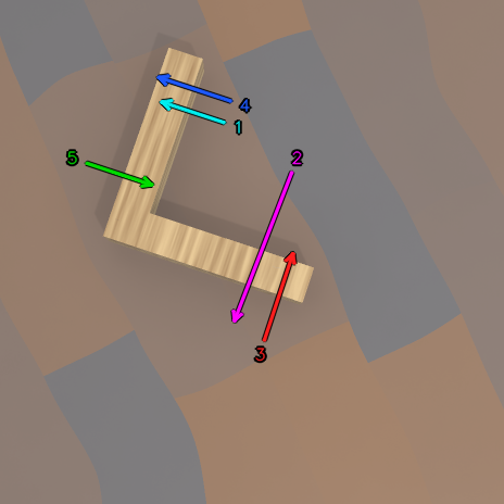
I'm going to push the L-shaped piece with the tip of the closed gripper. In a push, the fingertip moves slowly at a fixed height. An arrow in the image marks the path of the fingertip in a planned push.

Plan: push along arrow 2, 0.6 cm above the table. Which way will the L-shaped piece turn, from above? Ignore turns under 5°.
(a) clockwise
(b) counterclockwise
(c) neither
a
